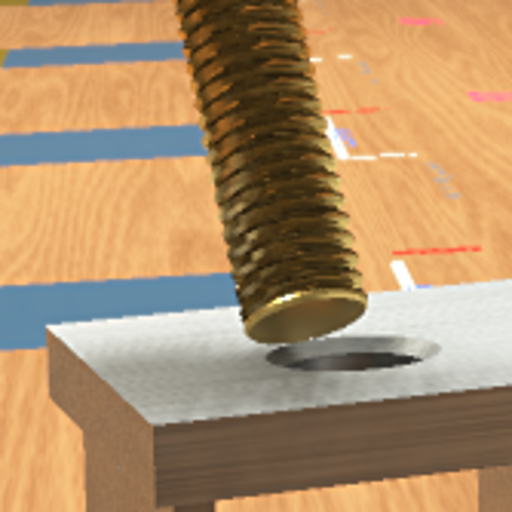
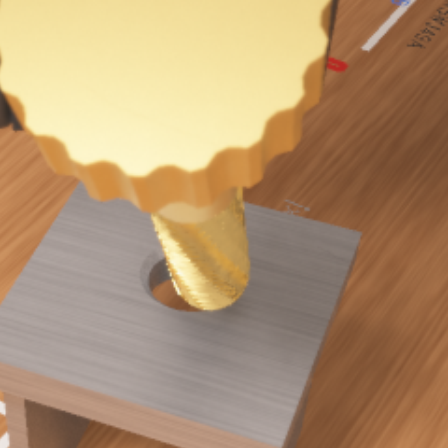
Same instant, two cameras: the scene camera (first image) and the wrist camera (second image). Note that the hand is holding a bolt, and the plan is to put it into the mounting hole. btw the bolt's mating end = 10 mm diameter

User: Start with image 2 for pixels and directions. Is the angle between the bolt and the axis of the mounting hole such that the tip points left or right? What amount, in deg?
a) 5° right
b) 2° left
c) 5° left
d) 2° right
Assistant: a

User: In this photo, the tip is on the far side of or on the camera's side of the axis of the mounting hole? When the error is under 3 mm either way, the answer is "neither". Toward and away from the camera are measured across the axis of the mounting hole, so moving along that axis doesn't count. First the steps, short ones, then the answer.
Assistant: Image 2: tip at [211, 274], mounting hole at [190, 275]
Image 1: tip at [307, 321], mounting hole at [353, 352]
Let g be the gap along the axis, d the offset away from image 2's camera, and s the offset to the right in image 2
s ≈ 2.7 mm
In image 2 it looks 0.3 mm out along the axis: 0.72 g + 0.69 d - 0.01 s = 0.3
In image 1 it looks 2.5 mm out along the axis: 0.98 g - 0.17 d - 0.1 s = 2.5
Solving: g = 2.5 mm, d = -2.1 mm
Answer: neither

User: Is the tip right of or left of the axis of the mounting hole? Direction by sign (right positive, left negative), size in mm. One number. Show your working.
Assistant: Tip at [211, 274], mounting hole at [190, 275]
Gap along the axis ≈ 2.5 mm
Pushed straight in, it lands at [210, 288]
Its miss has a component of 20.7 px right
Scale that way ≈ 7.68 px/mm
Offset = 20.7 / 7.68 = 2.7 mm
Answer: 2.7

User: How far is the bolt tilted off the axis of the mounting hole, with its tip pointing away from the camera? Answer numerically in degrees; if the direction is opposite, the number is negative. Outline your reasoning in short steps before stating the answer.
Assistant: If it were straight, the bolt would be seen about 46° from end-on
It's seen about 16° from end-on
Its rear end leans 46 - 16 = 30° towards the camera, so its tip points away from the camera
Answer: 30
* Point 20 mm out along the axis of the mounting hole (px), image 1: [344, 88]
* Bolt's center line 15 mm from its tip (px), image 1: [266, 140]
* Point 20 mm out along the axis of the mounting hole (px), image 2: [199, 151]
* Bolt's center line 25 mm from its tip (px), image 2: [197, 209]
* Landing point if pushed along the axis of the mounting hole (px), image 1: [308, 353]
